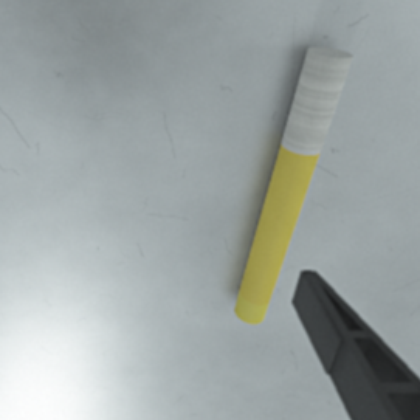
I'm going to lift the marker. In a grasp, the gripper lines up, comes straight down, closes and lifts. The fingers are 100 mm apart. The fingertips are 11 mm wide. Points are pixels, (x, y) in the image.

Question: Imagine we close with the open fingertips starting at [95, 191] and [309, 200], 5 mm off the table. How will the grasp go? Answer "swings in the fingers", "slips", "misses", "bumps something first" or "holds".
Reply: holds
